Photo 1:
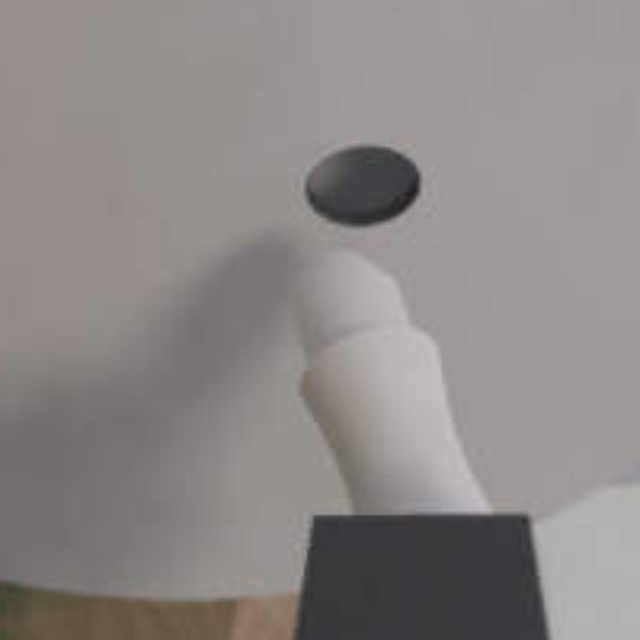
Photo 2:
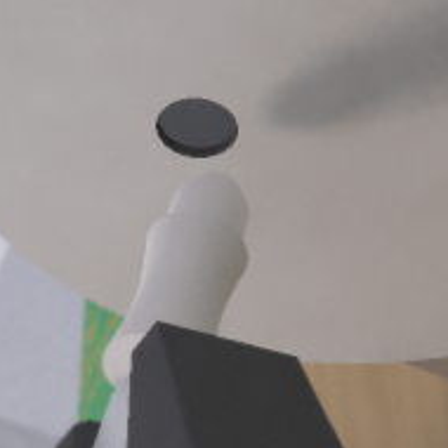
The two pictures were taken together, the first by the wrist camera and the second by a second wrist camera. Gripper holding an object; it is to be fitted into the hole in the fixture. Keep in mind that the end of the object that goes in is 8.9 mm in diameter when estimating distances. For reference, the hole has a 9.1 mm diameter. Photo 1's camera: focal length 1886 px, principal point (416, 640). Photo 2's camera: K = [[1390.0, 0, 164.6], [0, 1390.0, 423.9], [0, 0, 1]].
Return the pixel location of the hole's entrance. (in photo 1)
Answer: (363, 187)
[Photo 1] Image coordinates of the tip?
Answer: (334, 272)
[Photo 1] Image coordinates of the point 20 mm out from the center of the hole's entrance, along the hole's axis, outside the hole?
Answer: (386, 379)
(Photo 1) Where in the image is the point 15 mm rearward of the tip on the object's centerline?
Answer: (385, 419)
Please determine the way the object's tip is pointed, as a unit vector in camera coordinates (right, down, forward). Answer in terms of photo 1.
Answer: [-0.29, -0.85, 0.44]
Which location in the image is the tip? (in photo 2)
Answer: (218, 189)
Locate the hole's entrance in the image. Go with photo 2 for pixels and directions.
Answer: (197, 128)
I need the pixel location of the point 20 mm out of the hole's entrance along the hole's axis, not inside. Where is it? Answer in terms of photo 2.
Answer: (183, 259)
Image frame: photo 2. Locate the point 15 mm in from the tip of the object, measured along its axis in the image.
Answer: (187, 279)
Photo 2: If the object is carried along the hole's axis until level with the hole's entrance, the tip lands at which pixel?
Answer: (222, 136)
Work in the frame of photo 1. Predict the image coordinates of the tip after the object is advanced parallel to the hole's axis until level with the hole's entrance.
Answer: (325, 193)
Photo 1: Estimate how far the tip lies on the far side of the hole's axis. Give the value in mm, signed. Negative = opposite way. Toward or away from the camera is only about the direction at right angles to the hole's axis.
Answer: 0
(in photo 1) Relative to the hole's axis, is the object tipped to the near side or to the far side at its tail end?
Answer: Far side
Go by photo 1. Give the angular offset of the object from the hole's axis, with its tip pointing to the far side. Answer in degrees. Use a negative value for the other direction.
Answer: -2
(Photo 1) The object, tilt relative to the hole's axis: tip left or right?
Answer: Left
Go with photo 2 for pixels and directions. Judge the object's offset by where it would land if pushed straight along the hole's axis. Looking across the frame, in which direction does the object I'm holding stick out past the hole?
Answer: To the right.
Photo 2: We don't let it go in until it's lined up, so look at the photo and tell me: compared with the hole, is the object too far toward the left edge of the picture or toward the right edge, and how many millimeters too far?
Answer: Toward the right edge, 3 mm
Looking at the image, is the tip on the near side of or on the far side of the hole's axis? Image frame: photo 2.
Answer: Far side
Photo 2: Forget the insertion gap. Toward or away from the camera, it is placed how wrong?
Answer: Too far away from the camera
